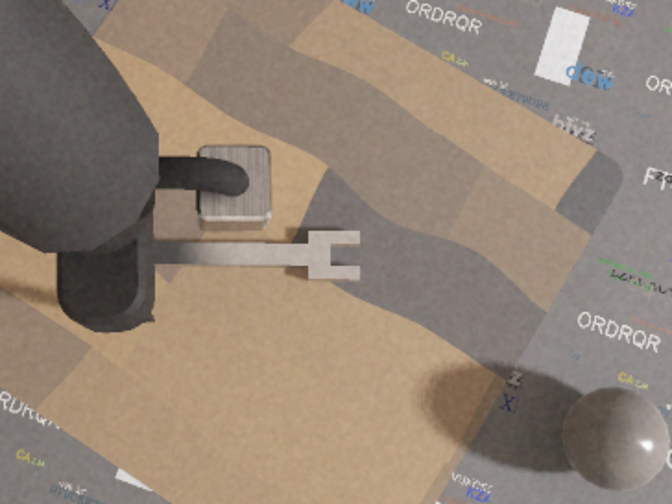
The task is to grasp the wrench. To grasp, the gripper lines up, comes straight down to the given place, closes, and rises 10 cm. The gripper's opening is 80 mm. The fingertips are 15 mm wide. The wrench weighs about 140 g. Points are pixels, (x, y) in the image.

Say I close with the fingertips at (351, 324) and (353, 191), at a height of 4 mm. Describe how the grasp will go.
It's held firmly, and lifts cleanly.
